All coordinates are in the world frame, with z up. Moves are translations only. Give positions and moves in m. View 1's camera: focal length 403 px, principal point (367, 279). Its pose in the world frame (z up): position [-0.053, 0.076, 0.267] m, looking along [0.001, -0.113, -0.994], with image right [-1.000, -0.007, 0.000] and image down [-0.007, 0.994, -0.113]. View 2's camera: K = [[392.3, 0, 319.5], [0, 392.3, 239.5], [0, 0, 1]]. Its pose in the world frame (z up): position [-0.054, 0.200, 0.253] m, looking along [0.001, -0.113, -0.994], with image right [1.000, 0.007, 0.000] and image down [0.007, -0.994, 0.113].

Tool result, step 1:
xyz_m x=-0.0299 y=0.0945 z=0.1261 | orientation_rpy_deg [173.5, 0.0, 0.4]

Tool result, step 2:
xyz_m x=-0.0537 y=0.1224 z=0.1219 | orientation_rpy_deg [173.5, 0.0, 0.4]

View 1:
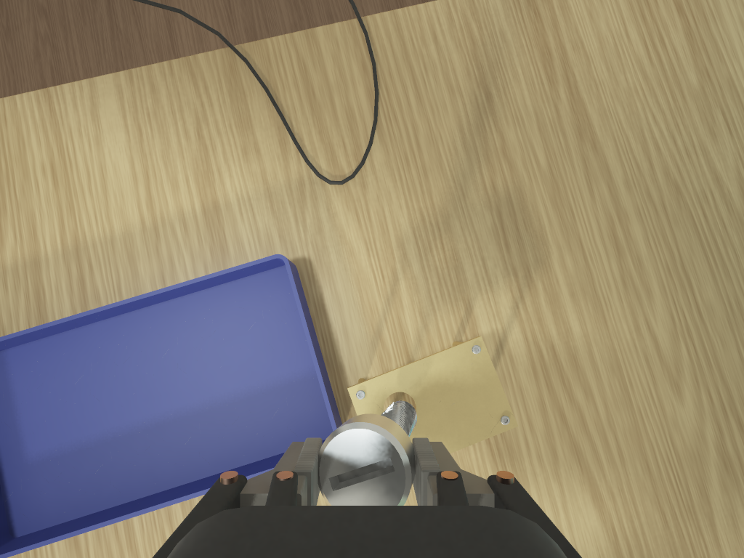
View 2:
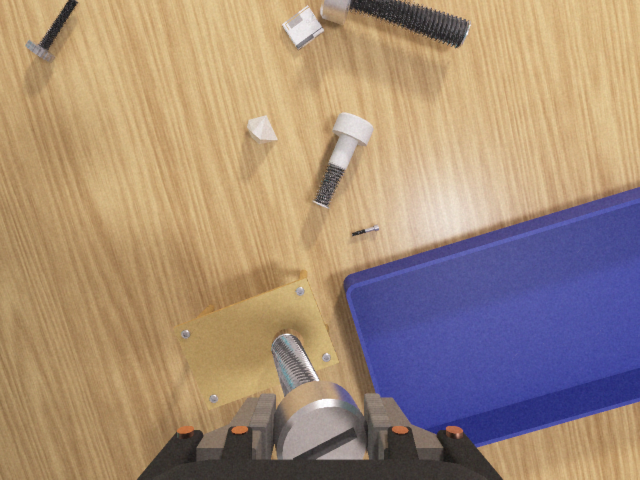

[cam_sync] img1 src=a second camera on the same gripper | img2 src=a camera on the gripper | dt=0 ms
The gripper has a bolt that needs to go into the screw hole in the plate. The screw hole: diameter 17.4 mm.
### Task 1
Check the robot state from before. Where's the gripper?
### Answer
x=-0.0537 y=0.1224 z=0.1219

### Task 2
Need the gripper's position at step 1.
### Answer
x=-0.0299 y=0.0945 z=0.1261

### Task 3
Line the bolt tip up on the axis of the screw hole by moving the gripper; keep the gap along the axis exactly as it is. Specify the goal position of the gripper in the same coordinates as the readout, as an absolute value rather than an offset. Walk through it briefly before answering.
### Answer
Now at x=-0.0537 y=0.1224 z=0.1219
Move by x=0.0002 y=-0.0017 z=0.0000
x: -0.0537 + 0.0002 = -0.0535
y: 0.1224 - 0.0017 = 0.1207
z: 0.1219 + 0.0000 = 0.1219
=> x=-0.0535 y=0.1207 z=0.1219
